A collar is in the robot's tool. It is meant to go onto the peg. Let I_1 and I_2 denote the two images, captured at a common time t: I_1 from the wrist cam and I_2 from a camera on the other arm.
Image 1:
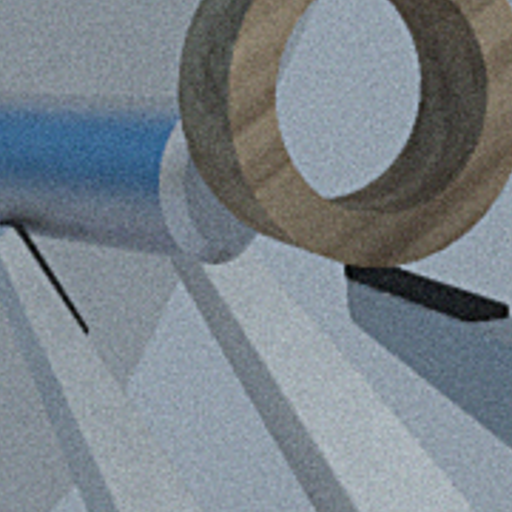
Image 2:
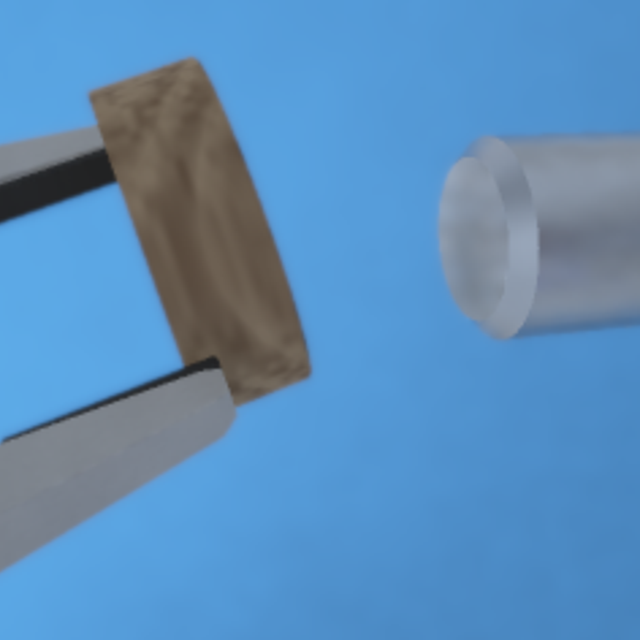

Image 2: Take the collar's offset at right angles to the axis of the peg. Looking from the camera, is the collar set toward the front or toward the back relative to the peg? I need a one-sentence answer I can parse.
It is set toward the back.

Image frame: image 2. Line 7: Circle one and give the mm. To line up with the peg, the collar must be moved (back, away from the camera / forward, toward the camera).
Forward, toward the camera, 12.8 mm

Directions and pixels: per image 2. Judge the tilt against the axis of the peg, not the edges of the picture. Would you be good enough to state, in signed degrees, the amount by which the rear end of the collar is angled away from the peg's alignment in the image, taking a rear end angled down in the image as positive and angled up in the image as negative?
+17°

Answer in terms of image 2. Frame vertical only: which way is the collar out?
Toward the top

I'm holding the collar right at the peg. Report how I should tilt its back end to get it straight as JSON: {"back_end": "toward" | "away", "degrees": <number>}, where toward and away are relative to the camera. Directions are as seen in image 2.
{"back_end": "toward", "degrees": 11}

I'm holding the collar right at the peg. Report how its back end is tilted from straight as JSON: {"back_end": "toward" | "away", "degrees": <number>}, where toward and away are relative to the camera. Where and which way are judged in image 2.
{"back_end": "away", "degrees": 11}

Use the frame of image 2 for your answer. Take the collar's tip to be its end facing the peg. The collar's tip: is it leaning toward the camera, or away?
toward
